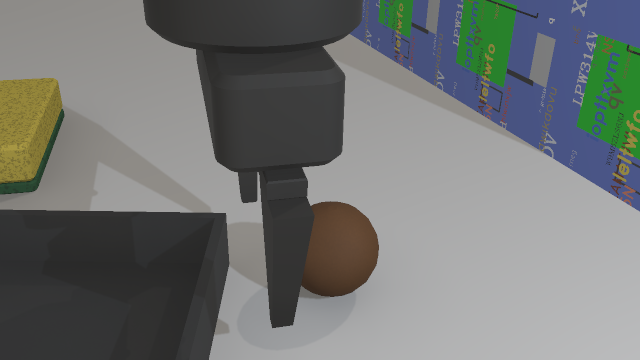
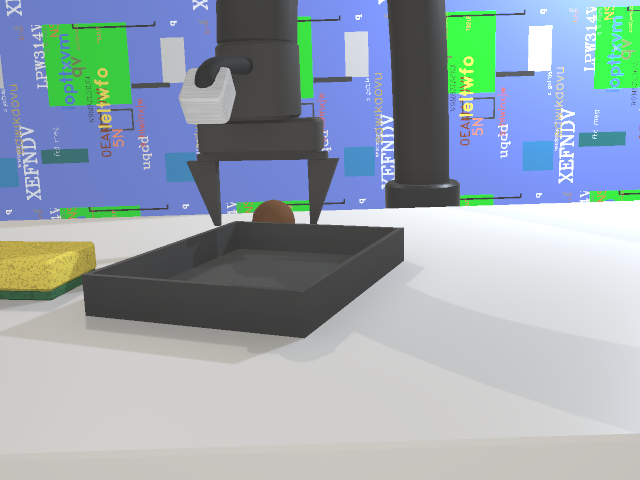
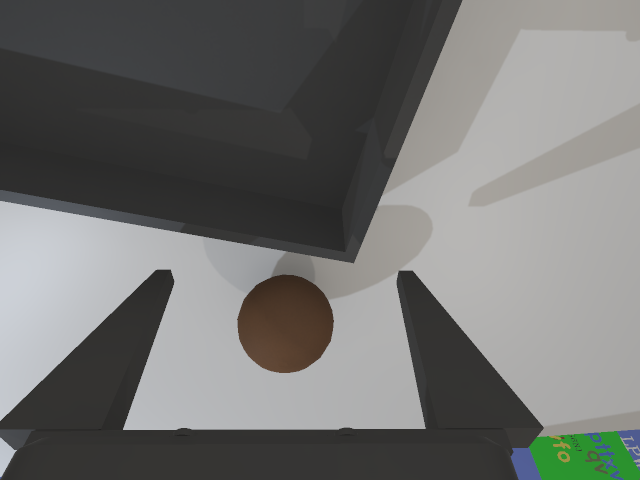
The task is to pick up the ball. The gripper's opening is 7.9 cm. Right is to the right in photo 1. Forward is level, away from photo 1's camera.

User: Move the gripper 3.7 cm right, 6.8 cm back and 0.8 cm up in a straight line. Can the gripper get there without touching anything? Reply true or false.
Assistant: false
